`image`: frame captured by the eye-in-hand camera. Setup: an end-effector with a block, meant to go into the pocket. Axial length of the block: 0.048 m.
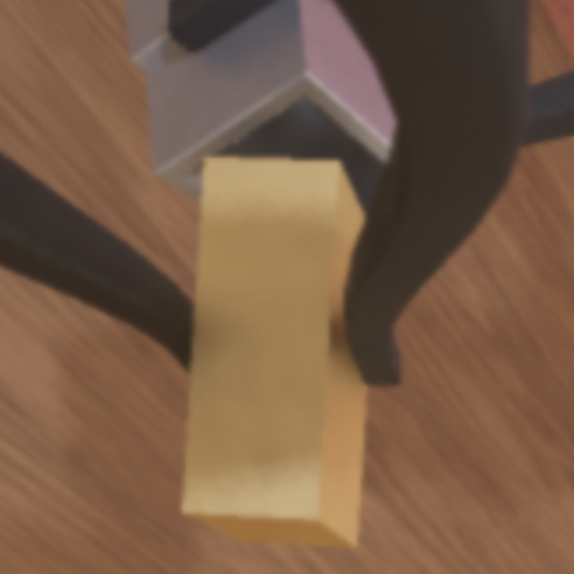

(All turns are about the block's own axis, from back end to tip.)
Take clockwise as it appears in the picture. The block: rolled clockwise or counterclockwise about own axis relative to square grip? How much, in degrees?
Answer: 4° counterclockwise
